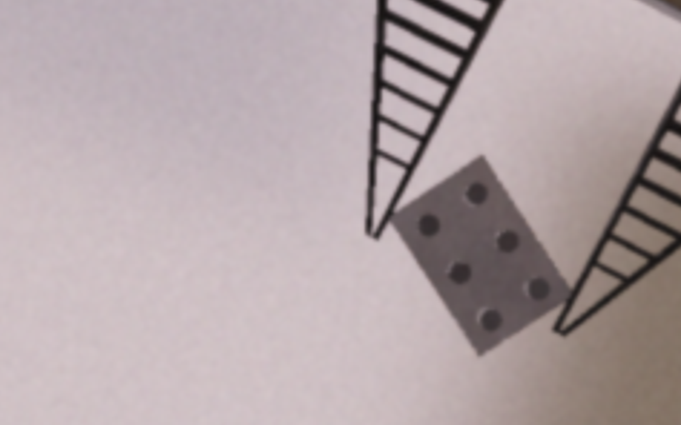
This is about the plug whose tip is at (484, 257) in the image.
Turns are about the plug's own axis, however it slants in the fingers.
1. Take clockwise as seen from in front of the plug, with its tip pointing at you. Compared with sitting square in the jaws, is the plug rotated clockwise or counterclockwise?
clockwise

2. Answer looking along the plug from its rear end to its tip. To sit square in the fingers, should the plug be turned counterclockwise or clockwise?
clockwise
